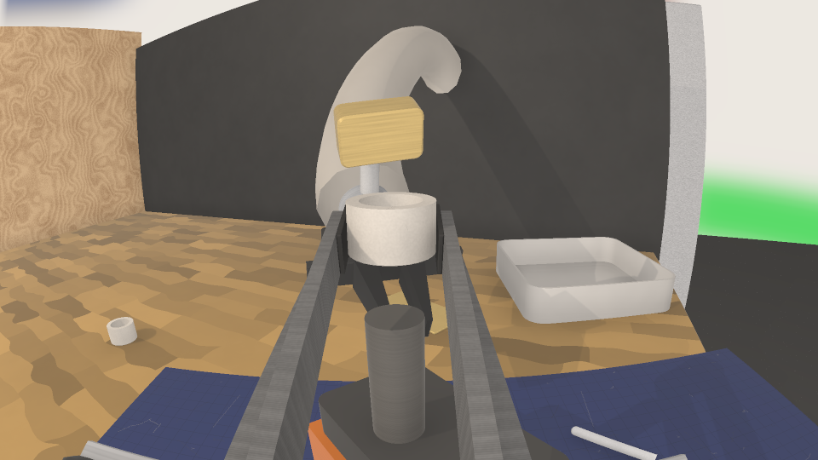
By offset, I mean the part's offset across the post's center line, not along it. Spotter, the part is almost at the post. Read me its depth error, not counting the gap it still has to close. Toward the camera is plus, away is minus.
-5.0 mm

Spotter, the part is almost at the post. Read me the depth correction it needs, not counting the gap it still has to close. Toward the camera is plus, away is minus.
+5.0 mm

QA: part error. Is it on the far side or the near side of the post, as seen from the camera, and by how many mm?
Far side, 5.0 mm
